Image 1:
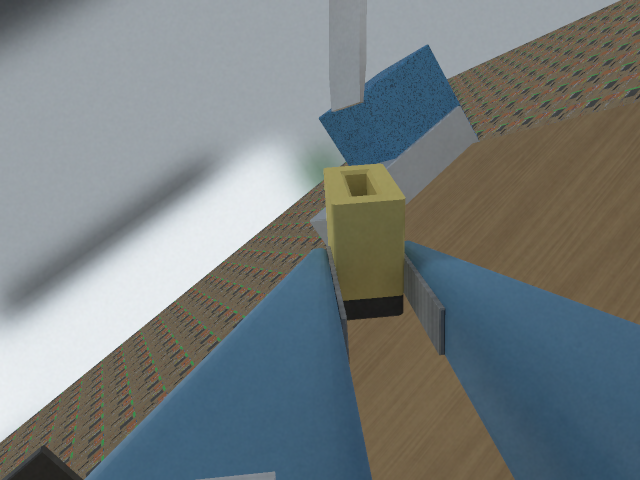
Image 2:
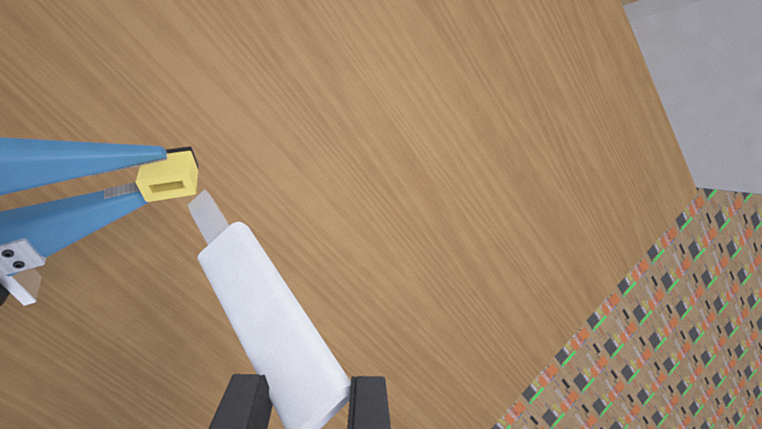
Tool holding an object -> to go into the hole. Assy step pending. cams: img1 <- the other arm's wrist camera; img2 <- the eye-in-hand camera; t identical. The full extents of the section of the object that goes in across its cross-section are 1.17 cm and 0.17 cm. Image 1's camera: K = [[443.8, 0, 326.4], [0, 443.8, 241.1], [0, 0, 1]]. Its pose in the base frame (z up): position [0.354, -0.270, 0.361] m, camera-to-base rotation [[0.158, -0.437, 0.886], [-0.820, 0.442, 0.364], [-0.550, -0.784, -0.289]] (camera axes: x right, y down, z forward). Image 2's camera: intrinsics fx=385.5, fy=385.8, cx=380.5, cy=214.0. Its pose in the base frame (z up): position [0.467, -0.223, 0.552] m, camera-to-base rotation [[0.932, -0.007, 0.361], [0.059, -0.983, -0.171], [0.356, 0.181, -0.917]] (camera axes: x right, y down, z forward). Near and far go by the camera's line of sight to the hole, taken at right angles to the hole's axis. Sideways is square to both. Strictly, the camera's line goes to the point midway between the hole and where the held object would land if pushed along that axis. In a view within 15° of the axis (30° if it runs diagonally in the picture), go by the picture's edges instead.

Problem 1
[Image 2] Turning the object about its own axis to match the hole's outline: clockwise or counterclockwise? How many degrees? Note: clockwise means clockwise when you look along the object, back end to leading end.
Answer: 28° clockwise
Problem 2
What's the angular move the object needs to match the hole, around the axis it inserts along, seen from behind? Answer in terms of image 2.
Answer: 28 degrees clockwise
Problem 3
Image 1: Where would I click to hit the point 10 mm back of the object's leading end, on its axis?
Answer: (346, 59)
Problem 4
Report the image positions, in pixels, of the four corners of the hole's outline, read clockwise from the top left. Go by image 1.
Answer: (344, 171), (366, 170), (378, 193), (352, 195)
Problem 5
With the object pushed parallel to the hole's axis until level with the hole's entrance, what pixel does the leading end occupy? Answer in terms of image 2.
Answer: (198, 182)
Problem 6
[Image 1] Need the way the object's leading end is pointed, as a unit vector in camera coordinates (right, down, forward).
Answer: [0.00, 1.00, 0.09]
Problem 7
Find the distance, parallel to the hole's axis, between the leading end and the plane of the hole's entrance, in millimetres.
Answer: 12 mm
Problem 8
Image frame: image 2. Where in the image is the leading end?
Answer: (196, 197)
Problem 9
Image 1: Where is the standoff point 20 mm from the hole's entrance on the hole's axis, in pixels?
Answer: (357, 74)
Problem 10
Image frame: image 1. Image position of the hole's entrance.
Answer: (360, 181)
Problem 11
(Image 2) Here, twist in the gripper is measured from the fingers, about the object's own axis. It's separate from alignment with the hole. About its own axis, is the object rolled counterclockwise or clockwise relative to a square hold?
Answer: counterclockwise
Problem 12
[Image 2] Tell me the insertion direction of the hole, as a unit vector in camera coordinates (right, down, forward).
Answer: [-0.28, -0.65, 0.70]
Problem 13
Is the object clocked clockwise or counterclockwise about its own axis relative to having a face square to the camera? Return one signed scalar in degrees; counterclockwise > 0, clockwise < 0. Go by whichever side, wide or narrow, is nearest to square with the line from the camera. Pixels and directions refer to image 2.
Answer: 23
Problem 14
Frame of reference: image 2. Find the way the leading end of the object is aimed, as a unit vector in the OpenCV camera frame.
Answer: [-0.59, -0.61, 0.53]
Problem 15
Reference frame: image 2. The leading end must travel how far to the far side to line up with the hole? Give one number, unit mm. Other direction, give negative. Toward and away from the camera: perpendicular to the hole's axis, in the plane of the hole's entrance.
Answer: 6
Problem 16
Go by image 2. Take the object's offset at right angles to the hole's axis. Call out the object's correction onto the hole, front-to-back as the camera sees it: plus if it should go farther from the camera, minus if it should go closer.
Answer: +6 mm
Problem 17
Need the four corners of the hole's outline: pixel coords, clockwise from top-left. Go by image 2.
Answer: (148, 186), (181, 181), (184, 189), (152, 194)
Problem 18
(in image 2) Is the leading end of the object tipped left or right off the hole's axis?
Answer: left
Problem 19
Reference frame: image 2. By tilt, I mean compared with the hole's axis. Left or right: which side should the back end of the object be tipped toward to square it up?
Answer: Left
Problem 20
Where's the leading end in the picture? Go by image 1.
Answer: (346, 107)
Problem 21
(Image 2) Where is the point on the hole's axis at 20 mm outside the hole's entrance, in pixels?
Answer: (161, 214)
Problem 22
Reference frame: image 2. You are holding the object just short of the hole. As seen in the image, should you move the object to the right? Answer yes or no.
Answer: No
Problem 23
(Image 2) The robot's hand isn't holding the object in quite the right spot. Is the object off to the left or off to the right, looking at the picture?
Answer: It's off to the right.
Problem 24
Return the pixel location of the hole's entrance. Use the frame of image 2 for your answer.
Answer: (166, 187)
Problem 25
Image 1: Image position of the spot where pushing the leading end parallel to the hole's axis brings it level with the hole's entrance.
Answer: (348, 162)
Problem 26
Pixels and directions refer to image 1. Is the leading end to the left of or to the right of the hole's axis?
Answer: left
